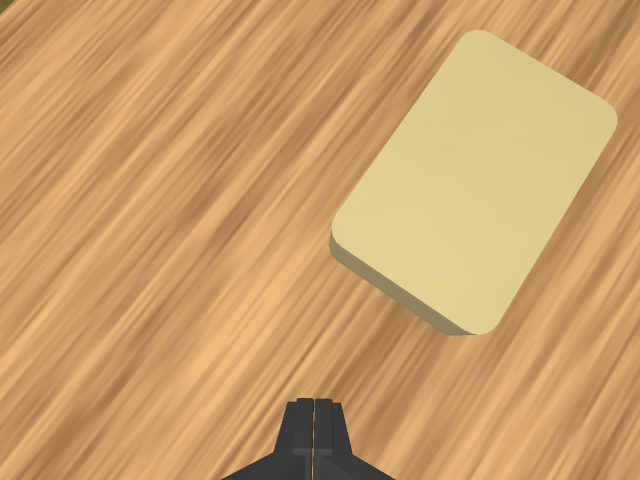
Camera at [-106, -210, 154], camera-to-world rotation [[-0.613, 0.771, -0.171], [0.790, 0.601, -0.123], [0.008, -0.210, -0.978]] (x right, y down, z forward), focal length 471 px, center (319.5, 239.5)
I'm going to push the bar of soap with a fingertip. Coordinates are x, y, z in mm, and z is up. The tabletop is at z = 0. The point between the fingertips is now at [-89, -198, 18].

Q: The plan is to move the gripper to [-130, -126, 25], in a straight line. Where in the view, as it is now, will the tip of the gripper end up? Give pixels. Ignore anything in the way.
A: [634, 472]

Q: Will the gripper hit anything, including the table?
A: No
